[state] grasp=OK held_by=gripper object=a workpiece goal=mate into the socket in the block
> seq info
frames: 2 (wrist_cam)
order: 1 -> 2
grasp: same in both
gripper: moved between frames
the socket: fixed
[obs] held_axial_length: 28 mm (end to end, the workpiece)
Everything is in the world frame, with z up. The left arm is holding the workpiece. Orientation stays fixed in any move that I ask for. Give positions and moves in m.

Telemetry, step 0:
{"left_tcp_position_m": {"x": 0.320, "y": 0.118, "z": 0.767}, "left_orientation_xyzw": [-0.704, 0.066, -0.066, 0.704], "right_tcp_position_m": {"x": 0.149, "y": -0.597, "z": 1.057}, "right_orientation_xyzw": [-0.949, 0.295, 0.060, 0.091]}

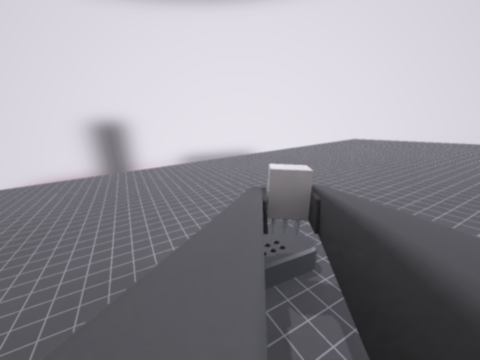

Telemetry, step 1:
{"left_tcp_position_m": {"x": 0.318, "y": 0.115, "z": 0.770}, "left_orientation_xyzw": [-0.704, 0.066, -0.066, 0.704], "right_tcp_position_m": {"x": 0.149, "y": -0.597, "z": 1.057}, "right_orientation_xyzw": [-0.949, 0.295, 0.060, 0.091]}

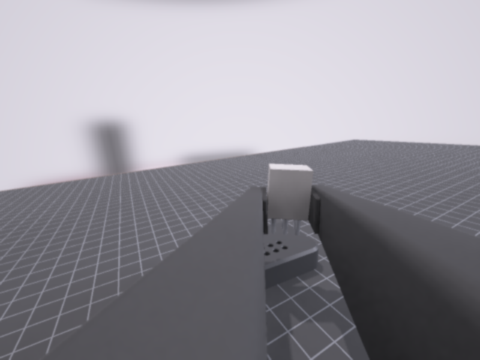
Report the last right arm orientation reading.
[-0.949, 0.295, 0.060, 0.091]
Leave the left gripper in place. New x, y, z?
{"x": 0.318, "y": 0.115, "z": 0.770}
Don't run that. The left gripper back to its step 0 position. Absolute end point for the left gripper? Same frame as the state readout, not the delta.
{"x": 0.320, "y": 0.118, "z": 0.767}
